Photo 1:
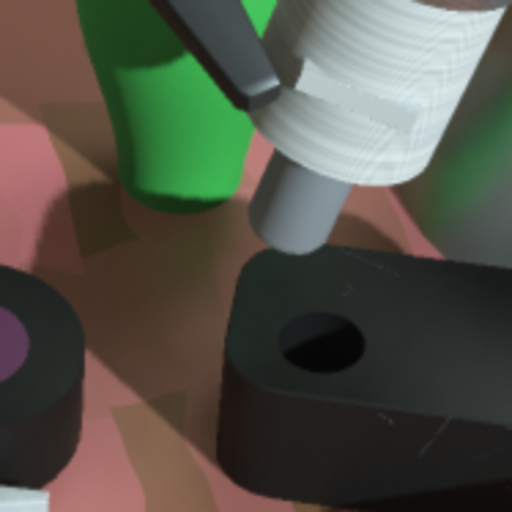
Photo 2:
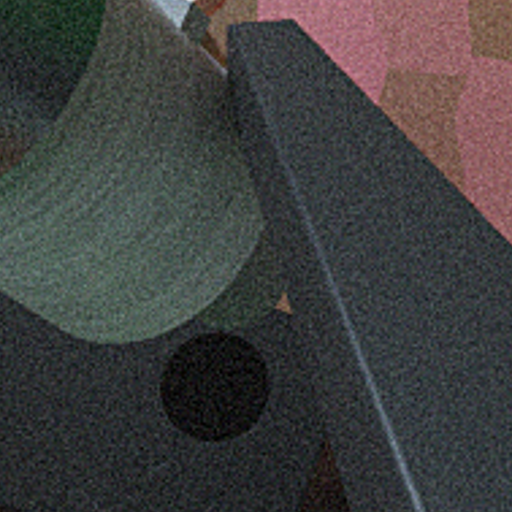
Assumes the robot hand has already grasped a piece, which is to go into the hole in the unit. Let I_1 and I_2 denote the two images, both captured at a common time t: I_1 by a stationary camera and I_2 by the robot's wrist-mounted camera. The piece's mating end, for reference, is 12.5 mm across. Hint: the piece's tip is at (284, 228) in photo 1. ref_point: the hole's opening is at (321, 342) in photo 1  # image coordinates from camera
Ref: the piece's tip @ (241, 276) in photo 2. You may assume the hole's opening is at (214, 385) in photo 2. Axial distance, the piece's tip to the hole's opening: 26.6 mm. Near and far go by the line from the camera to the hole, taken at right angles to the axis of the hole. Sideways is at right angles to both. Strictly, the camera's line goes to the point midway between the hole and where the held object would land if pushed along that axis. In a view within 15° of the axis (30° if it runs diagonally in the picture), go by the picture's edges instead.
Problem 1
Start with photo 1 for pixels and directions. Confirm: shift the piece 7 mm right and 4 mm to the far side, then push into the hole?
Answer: Not yet. Tilt the piece's rear end 16° left and 7° to the near side, pivoting on its bottom. Then make that move, and slide it straight in.
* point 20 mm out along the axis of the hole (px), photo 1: (332, 246)
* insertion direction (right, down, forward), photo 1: [0.02, 0.65, 0.76]
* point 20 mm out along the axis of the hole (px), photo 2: (178, 319)
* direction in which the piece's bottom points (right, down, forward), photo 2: [0.54, 0.53, 0.65]
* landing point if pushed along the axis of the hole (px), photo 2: (282, 369)
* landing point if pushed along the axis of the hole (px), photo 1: (271, 357)

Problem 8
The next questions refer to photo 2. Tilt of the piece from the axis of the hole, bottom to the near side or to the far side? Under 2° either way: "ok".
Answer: near side

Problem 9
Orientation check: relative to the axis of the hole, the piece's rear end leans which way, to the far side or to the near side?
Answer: far side
